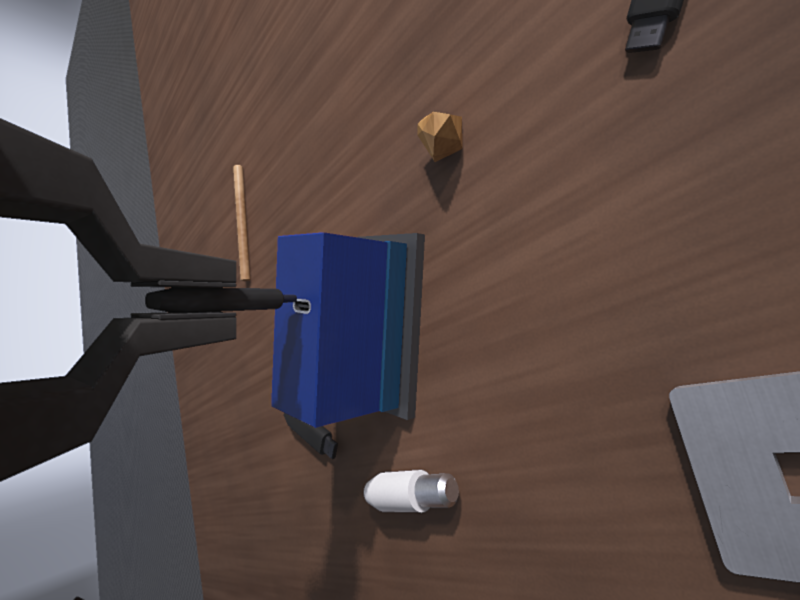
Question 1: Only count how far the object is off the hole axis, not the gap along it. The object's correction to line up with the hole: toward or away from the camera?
Toward

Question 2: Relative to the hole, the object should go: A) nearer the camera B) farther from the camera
A

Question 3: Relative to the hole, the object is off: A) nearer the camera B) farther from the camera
B

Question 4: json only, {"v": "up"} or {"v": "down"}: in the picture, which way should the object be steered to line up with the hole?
{"v": "down"}

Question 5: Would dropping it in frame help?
Yes

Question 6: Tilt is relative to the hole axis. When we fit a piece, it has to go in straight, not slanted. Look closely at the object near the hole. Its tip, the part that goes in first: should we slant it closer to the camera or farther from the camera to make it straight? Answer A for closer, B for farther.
A

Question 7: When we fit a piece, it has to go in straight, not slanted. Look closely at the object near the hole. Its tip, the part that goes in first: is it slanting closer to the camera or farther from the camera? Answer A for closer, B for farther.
B

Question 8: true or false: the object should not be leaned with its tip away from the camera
true
